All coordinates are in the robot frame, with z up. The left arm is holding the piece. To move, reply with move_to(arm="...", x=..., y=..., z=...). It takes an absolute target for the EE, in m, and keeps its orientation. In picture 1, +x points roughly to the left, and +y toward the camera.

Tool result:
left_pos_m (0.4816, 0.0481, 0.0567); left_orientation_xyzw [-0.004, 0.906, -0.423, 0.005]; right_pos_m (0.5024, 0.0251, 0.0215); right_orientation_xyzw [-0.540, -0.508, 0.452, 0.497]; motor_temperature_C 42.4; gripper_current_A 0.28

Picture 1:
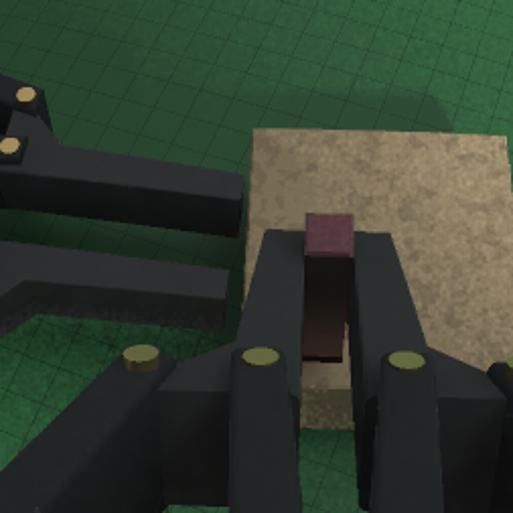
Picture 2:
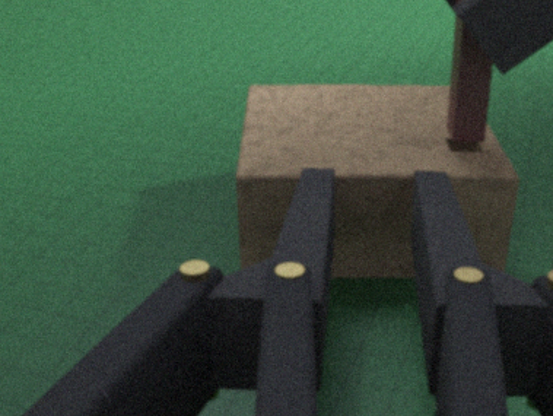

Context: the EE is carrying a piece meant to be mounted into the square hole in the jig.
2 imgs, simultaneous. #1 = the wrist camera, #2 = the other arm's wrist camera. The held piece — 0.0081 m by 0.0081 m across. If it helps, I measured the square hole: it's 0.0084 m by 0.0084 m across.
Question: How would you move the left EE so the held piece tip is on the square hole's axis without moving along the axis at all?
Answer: move_to(arm="left", x=0.4816, y=0.0481, z=0.0567)
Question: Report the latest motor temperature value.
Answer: 42.4 C
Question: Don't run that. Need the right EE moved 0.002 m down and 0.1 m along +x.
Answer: move_to(arm="right", x=0.6024, y=0.0251, z=0.0195)
